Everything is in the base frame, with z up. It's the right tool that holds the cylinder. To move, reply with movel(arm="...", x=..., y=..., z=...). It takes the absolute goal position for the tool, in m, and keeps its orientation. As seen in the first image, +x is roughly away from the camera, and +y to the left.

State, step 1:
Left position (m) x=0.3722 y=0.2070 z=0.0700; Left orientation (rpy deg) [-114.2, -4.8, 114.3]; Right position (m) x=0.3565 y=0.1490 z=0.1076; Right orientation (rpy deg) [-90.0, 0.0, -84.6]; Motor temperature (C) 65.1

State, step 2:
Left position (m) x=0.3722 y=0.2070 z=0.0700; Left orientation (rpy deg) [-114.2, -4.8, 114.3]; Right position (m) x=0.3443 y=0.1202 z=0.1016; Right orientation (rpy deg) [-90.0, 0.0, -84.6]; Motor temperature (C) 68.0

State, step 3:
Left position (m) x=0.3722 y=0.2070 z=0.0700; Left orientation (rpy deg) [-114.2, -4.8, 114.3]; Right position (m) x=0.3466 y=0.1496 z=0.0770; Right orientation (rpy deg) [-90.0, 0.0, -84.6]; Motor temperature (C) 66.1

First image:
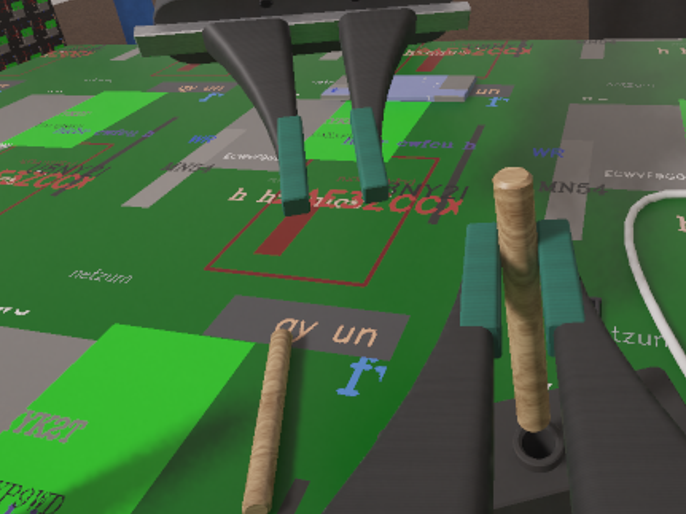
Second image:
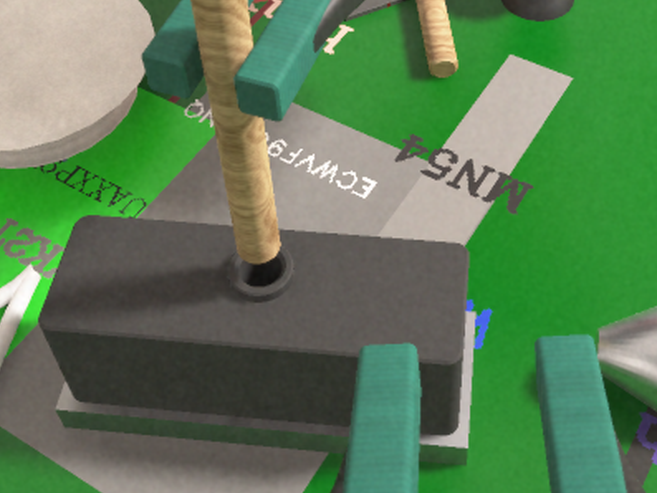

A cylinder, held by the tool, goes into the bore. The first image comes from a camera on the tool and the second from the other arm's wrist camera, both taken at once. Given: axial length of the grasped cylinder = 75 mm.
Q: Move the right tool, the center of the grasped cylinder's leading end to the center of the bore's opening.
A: movel(arm="right", x=0.3462, y=0.1488, z=0.0695)
